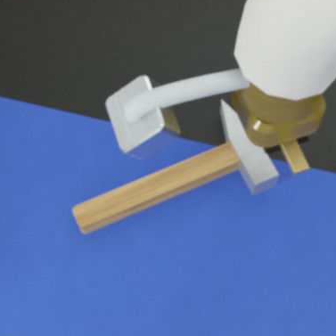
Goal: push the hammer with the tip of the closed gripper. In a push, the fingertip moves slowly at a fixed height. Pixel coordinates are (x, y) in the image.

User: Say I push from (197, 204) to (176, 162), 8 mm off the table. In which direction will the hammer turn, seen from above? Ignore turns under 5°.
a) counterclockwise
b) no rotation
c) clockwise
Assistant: c
